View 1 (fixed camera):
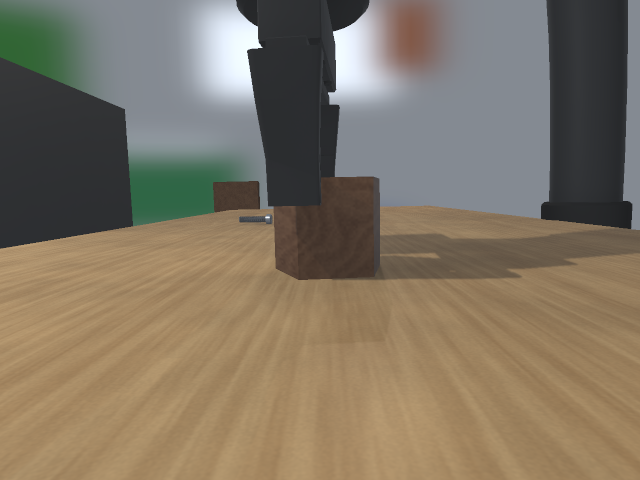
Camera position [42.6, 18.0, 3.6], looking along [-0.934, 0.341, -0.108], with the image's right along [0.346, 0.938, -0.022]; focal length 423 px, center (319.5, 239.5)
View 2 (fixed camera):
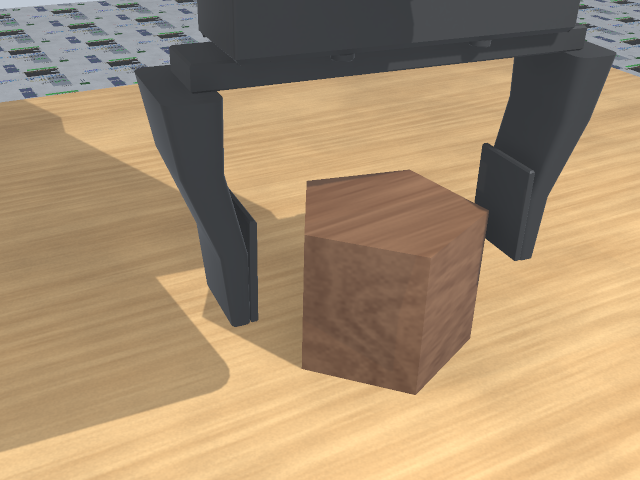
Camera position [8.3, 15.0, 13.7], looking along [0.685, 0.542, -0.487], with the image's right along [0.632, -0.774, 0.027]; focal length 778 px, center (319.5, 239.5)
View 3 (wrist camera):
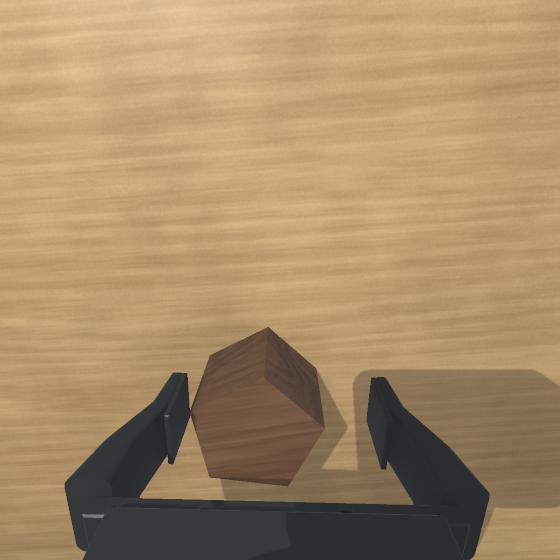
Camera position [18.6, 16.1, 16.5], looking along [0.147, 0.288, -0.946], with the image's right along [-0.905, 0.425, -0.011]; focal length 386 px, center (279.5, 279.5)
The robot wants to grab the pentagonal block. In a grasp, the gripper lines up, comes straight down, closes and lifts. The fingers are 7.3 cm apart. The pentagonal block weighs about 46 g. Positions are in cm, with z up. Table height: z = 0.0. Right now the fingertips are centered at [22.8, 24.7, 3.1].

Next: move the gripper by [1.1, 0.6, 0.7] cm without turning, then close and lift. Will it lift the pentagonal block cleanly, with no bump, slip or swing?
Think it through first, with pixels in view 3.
Open fingertips: [169, 425] and [352, 429]
Their height above the table: 3.8 cm
Way in: clear.
The fingers overlap it by 0.5 cm from their tips.
Width at the pads: 5.1 cm
Once gripped, the pads press on it head-on.
Weight: about 46 g
Center of mass: [258, 403], 0.2 cm horizontally from the middle of where it's gripped
The pads can hold that.
Answer: Yes.

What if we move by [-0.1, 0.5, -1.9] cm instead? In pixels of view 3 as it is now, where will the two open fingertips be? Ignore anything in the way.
[207, 377] and [366, 381]

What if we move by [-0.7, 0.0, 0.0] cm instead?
[203, 388] and [383, 393]

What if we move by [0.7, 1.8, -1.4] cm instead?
[203, 412] and [362, 416]

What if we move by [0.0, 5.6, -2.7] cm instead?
[254, 446] and [396, 449]

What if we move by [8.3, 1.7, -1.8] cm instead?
[68, 459] and [215, 462]

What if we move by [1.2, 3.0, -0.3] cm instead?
[200, 452] and [366, 456]

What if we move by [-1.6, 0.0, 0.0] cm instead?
[224, 380] and [406, 384]
